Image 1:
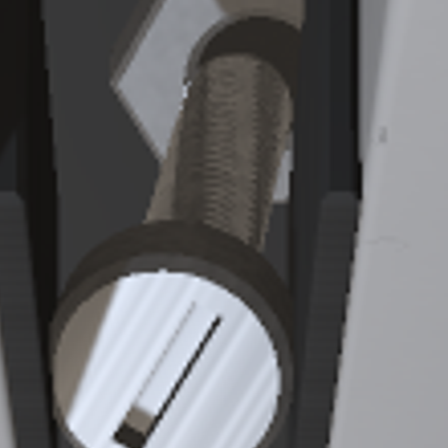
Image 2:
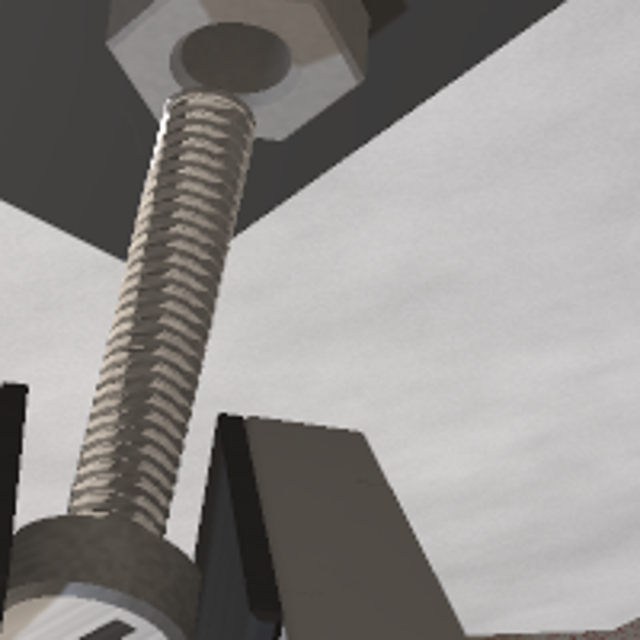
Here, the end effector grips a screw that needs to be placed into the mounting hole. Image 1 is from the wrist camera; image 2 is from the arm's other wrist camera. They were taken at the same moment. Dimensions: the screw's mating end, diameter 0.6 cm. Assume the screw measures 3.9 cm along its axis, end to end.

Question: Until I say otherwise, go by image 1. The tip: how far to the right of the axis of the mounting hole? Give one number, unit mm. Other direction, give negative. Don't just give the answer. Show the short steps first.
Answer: Tip at (238, 103), mounting hole at (259, 83)
Gap along the axis ≈ 4.6 mm
Pushed straight in, it lands at (237, 74)
Its miss has a component of 22.3 px to the left
Scale that way ≈ 18.01 px/mm
Offset = 22.3 / 18.01 = 1.2 mm
=> -1.2
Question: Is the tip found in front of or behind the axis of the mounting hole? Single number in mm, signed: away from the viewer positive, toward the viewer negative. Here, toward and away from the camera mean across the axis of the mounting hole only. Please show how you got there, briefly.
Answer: Image 1: tip at (238, 103), mounting hole at (259, 83)
Image 2: tip at (210, 116), mounting hole at (235, 66)
Let g be the gap along the axis, d the offset away from image 1's camera, and s the offset to the right in image 1
s ≈ -1.2 mm
In image 1 it looks 1.0 mm out along the axis: 0.33 g + 0.94 d + 0.01 s = 1.0
In image 2 it looks 3.2 mm out along the axis: 0.77 g + 0.63 d + 0.01 s = 3.2
Solving: g = 4.6 mm, d = -0.5 mm
=> -0.5
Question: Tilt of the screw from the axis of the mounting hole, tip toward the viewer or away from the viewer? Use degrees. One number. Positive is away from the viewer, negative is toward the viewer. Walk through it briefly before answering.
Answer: Tip at (238, 103)
30 mm back along its center line: (185, 306)
If it were straight, that would be at (248, 325)
The difference has a component of 20.9 px toward the viewer
At about 19.8 px/mm, that's 20.9 / 19.8 = 1.1 mm
Its back end leans asin(1.1 / 30) = 2° that way, so its tip points away from the viewer
=> 2
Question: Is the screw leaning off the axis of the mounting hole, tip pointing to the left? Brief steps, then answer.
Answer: Tip at (238, 103)
30 mm back along its center line: (185, 306)
If it were straight, that would be at (248, 325)
The difference has a component of 61.7 px to the left
At about 21.17 px/mm, that's 61.7 / 21.17 = 2.9 mm
Its back end leans asin(2.9 / 30) = 6° that way, so its tip points to the right
=> No
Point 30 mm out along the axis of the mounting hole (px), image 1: (272, 296)
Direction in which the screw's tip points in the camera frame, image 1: [0.10, -0.53, 0.84]
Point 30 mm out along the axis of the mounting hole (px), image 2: (194, 469)
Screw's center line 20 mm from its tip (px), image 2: (150, 372)
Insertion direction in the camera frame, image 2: [0.10, -0.88, 0.47]
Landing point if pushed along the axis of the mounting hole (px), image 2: (216, 58)
